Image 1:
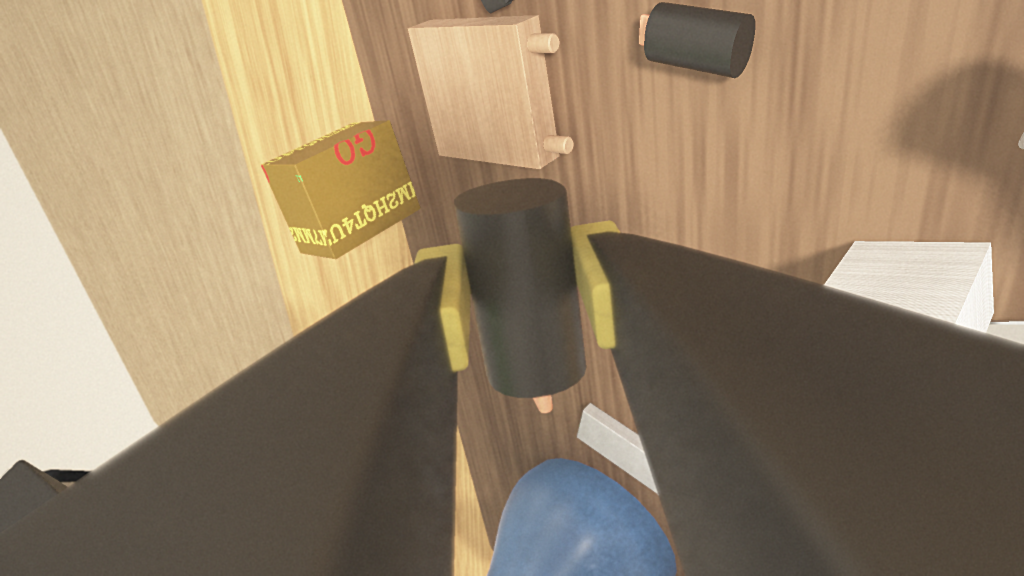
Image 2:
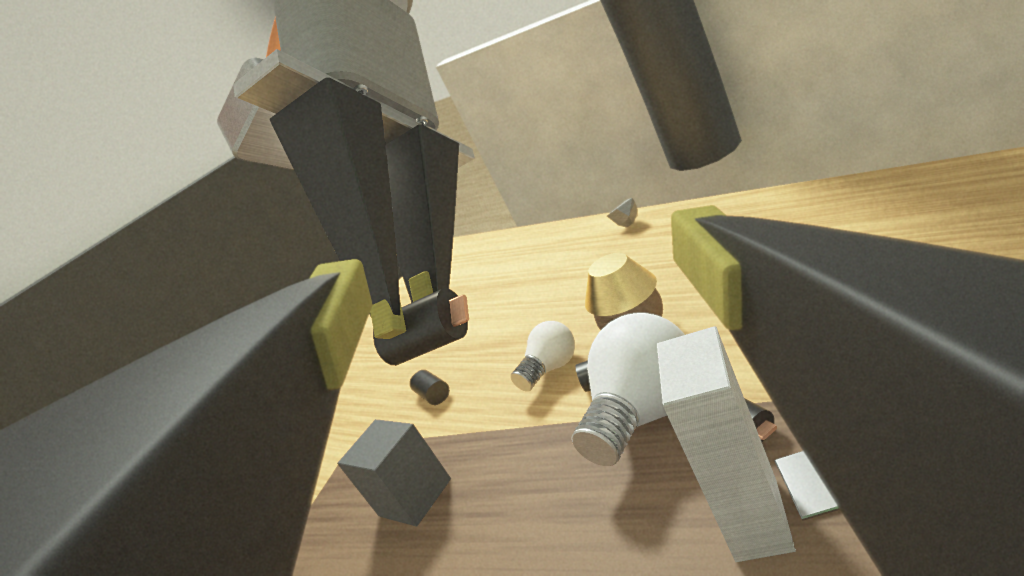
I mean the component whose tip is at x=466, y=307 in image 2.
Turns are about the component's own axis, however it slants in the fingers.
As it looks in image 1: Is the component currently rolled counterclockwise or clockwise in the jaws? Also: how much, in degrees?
11 degrees counterclockwise
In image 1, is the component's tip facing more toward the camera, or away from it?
Away
